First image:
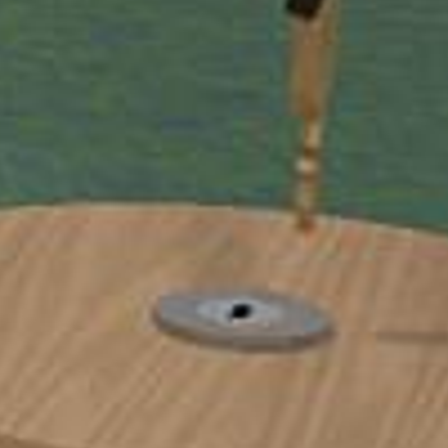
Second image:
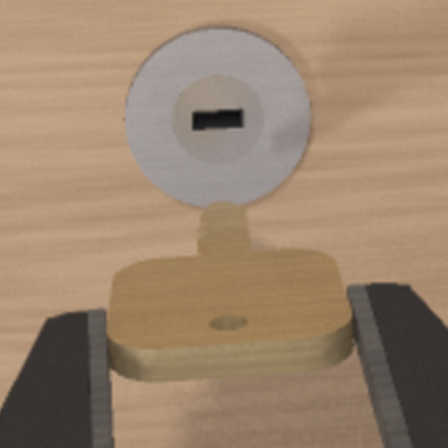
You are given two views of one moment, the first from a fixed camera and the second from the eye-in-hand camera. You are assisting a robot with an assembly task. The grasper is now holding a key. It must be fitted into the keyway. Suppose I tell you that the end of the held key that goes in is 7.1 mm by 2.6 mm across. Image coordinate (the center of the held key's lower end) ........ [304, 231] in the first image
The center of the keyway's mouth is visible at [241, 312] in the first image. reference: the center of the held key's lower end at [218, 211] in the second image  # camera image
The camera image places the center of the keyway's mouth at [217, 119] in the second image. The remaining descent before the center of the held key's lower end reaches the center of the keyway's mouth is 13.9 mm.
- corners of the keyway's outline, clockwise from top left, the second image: [191, 111], [243, 108], [244, 127], [192, 130]
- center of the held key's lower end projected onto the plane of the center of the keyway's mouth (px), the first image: [296, 321]
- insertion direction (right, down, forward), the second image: [-0.01, -0.20, 0.98]
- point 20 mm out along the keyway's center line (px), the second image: [230, 163]
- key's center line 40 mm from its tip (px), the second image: [229, 334]

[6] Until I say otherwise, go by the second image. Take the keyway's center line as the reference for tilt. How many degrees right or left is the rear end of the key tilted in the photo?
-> 3° left.

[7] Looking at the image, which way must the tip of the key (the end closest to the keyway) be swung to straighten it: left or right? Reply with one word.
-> left

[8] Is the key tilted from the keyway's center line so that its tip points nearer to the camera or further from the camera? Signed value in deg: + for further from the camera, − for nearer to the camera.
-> 2

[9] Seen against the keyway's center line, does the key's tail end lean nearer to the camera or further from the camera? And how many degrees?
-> nearer, 2°

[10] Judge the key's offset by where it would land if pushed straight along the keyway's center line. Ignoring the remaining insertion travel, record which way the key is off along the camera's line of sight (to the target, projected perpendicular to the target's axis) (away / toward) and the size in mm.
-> Away, 8 mm

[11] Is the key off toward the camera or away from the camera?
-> away from the camera
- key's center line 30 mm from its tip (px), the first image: [316, 34]
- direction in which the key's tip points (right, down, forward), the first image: [0.00, 0.94, 0.35]
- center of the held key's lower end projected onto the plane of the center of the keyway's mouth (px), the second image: [210, 177]
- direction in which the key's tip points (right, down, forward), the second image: [0.05, -0.18, 0.98]
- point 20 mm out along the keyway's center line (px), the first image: [252, 183]
